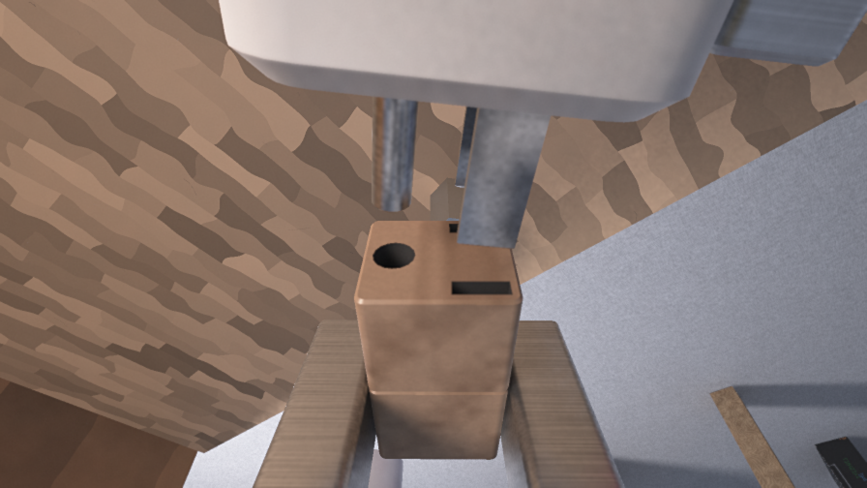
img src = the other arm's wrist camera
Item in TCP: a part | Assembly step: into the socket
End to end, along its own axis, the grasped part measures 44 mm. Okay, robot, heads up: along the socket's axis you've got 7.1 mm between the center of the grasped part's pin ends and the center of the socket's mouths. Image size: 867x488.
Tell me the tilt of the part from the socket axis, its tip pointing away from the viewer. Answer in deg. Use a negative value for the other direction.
1

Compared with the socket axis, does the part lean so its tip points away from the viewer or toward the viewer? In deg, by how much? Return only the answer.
away, 1°

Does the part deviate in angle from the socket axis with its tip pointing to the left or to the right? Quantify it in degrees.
left, 6°

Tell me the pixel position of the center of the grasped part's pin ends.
(439, 209)

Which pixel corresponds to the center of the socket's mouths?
(438, 255)

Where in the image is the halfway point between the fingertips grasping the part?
(464, 12)

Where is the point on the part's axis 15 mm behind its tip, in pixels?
(455, 82)

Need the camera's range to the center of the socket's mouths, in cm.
5.5 cm

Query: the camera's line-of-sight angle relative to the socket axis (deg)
52°

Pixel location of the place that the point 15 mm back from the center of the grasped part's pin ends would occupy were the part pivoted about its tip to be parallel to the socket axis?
(439, 81)

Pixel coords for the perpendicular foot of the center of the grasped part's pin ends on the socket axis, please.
(438, 209)

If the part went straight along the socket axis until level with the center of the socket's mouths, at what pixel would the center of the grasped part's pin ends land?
(439, 255)
